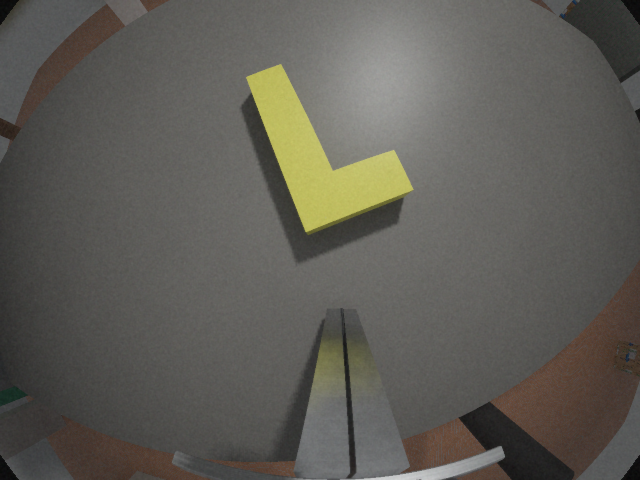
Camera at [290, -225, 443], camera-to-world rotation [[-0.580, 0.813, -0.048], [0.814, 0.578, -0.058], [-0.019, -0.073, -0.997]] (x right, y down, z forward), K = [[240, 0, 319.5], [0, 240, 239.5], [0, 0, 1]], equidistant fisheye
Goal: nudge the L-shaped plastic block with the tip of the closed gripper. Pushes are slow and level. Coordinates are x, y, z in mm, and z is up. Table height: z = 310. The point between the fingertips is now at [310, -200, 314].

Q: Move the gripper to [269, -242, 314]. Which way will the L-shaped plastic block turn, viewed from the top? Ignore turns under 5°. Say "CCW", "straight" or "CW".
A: straight

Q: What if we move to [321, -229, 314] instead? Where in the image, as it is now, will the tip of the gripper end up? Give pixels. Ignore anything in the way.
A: [284, 299]
